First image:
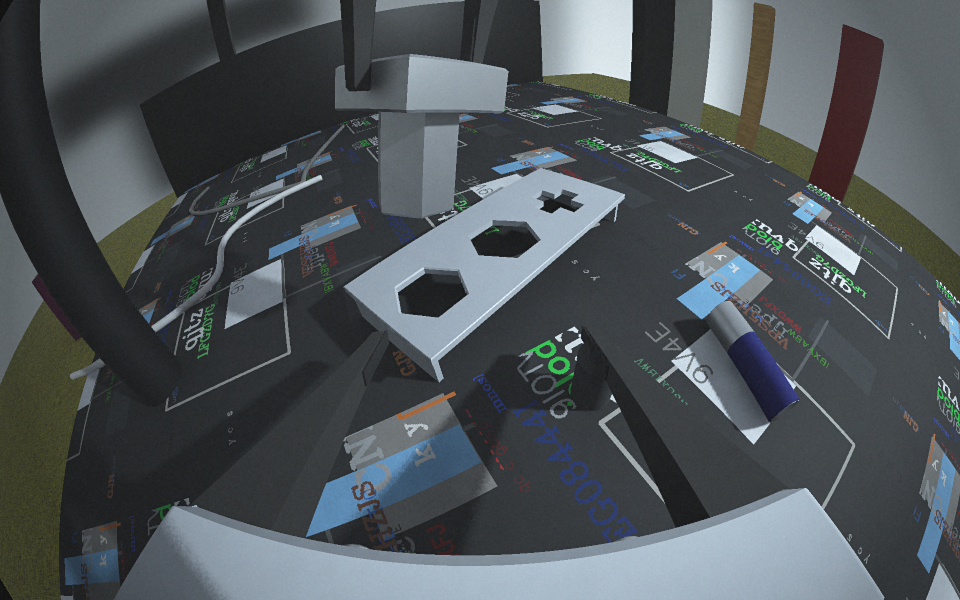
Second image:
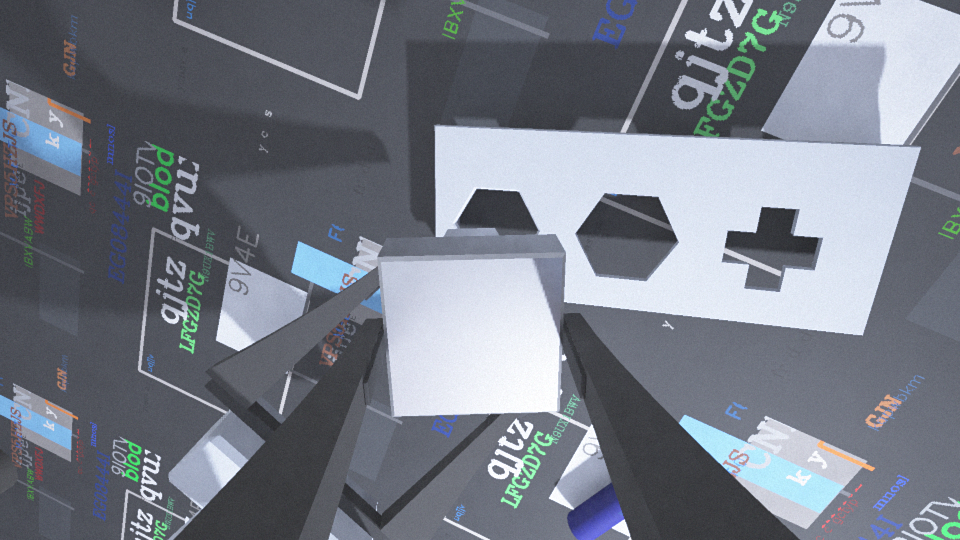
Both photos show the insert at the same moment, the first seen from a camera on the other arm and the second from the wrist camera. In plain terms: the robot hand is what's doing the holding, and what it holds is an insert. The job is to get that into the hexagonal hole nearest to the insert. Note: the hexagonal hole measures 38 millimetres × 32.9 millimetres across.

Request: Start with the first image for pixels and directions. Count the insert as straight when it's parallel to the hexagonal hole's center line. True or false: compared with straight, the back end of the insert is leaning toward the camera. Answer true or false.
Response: false
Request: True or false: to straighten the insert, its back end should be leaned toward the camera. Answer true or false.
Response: true
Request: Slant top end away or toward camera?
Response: toward
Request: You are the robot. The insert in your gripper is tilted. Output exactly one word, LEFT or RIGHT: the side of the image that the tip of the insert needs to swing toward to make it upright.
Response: RIGHT
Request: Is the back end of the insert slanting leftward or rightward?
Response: It slants rightward.
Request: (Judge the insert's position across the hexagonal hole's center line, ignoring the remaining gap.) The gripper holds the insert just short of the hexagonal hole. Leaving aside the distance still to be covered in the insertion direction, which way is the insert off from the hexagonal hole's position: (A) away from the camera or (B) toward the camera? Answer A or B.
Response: B
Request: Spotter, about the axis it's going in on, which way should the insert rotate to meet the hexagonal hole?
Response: Clockwise
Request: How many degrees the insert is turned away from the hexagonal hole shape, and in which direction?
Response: 2° counterclockwise
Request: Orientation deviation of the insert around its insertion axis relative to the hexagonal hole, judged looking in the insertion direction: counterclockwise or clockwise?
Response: counterclockwise
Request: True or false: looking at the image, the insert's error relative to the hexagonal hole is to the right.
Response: True
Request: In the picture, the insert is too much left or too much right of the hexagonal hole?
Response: Too much right
